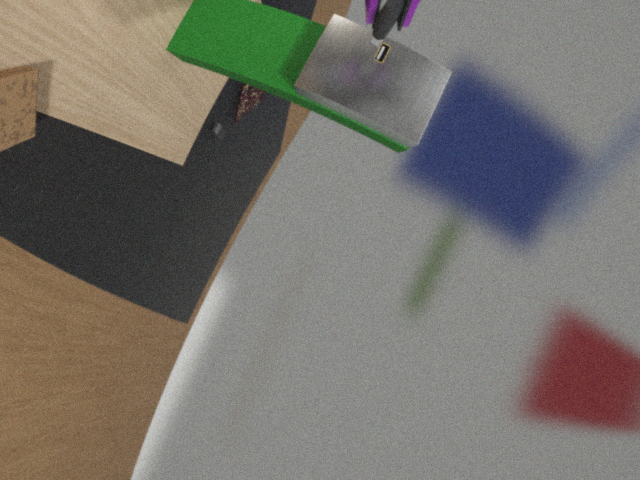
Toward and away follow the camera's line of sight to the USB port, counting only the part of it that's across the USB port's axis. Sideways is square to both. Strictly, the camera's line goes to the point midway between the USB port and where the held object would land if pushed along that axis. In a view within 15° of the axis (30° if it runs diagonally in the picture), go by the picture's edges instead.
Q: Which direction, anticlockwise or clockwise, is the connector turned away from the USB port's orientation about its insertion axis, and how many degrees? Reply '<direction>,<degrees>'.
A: clockwise,6
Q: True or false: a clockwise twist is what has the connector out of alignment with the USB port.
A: True
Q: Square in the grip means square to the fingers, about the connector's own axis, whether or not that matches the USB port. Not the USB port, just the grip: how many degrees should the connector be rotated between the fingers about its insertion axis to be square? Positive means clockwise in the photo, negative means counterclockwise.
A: -31°
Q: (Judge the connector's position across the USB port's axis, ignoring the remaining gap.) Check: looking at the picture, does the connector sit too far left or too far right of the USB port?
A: Too far left
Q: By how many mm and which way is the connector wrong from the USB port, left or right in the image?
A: 5 mm left
